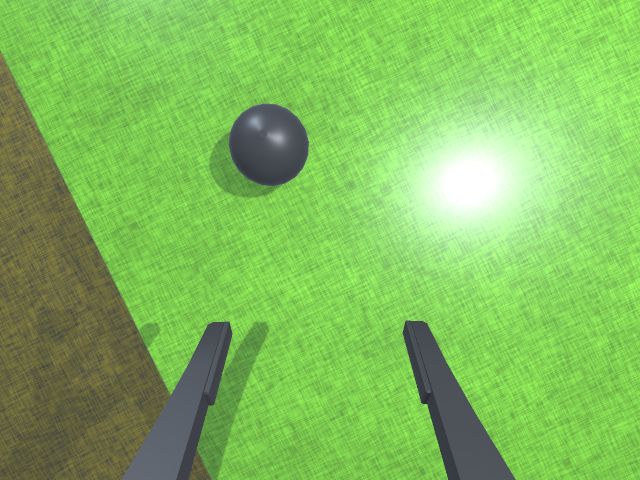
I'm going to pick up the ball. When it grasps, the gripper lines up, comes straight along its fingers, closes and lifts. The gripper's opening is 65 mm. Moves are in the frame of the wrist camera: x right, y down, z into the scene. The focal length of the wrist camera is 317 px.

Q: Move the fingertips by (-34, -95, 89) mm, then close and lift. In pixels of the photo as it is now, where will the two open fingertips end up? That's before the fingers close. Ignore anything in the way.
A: (217, 144) and (316, 144)

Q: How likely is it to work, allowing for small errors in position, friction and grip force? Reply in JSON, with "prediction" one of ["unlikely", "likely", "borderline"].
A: {"prediction": "likely"}
